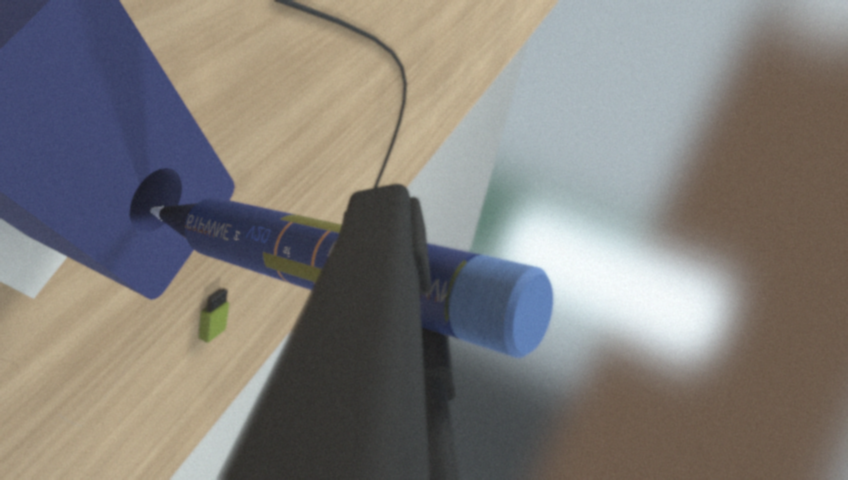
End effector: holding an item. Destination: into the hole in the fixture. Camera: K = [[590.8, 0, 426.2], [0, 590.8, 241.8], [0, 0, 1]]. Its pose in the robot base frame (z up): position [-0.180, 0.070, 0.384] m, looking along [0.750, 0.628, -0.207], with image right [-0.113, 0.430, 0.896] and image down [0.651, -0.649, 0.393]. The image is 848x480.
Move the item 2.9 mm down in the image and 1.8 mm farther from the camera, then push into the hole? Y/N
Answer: No. That move goes the wrong way. Tilt the item's rear end 5° down in the image and 27° farther from the camera, pivoting on its leading end. Move the item 2.9 mm up in the image and 1.8 mm farther from the camera. Then slide it straight in.

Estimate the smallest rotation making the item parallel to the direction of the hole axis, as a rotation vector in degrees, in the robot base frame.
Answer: [-9, 26, 0]

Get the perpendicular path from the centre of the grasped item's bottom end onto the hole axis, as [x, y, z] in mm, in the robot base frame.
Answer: [0.0, 3.4, 0.0]

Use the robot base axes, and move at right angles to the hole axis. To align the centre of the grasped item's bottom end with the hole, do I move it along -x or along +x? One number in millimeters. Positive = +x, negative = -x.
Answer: 0.0

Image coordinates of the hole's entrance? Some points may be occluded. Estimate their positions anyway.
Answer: (157, 200)

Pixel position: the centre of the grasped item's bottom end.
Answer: (153, 210)

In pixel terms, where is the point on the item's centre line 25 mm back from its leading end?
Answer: (202, 223)

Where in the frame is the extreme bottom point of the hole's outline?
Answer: (139, 231)

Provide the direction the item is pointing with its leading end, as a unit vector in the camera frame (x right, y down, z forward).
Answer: [-0.78, -0.17, 0.61]

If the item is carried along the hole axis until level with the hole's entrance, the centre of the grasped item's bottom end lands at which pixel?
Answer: (148, 208)
